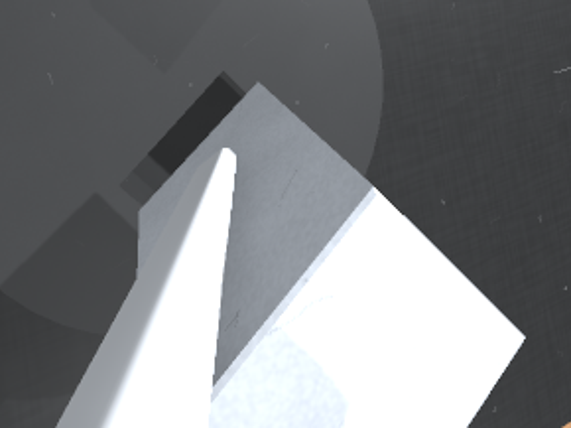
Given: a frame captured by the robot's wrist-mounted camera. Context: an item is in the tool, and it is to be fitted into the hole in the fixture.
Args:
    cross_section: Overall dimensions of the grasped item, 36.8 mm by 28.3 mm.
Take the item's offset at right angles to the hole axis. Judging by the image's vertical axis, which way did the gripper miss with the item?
Up
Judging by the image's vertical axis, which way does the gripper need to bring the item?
Down
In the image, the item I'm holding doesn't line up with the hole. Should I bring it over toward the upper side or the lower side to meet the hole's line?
lower
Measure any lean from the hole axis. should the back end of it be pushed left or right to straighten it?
right
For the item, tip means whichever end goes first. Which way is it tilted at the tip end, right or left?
right
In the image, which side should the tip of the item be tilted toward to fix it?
Left
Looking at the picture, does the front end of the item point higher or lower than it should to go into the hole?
higher
